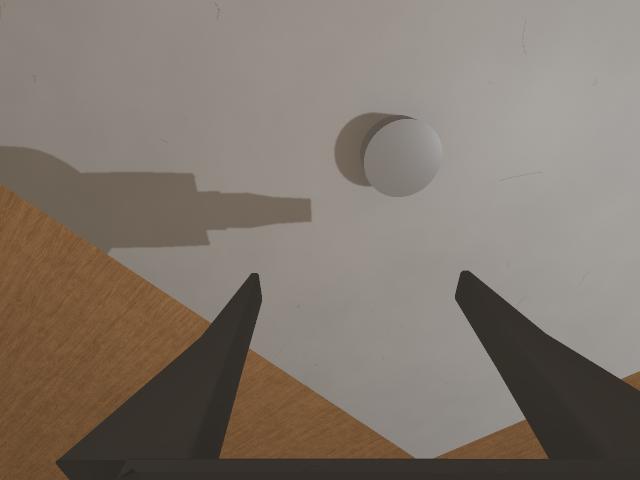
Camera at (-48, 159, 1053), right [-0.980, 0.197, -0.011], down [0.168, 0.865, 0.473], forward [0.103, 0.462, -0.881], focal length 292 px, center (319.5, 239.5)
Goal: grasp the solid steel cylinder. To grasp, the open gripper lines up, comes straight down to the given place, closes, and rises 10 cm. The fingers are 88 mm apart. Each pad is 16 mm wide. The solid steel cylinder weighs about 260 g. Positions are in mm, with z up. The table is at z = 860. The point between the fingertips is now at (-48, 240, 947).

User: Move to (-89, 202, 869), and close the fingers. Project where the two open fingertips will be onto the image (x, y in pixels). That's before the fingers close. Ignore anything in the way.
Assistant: (330, 148) and (476, 145)

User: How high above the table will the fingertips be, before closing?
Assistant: 9 mm

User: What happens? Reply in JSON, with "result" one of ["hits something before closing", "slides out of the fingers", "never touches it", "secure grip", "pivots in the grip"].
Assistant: {"result": "secure grip"}
